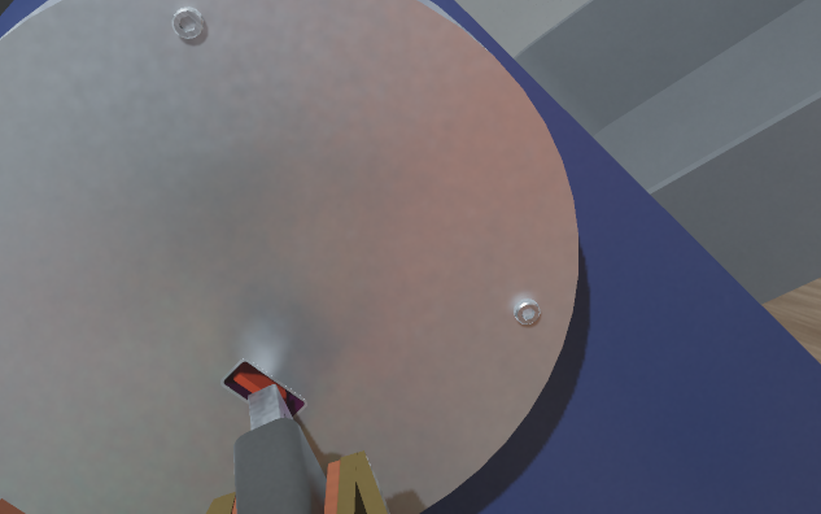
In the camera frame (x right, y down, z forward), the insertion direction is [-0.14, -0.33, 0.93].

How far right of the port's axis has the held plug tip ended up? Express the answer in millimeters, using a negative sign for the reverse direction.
1.7
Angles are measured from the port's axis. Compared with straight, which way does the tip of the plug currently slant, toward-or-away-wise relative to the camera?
Away from the camera
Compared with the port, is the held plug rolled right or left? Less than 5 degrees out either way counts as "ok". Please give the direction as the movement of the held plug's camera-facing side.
right
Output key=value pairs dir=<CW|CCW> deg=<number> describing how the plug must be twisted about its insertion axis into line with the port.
dir=CCW deg=25.1
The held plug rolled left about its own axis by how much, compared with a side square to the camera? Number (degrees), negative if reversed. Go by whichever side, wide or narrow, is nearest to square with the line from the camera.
16.3
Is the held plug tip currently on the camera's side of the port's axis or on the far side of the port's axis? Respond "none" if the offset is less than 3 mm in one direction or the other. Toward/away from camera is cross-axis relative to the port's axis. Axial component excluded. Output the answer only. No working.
far side
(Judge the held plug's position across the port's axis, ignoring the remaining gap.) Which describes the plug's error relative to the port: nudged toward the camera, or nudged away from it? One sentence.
It's nudged away from the camera.
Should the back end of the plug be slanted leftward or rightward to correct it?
It should be slanted leftward.
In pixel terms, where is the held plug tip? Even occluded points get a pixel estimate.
[276, 418]
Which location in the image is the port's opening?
[264, 393]
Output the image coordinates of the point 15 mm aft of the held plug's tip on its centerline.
[286, 485]
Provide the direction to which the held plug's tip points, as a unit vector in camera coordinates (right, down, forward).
[-0.20, -0.28, 0.94]
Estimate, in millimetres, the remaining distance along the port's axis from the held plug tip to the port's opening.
1.4 mm
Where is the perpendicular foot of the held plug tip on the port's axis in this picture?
[264, 398]
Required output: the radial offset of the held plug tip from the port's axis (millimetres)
4.1
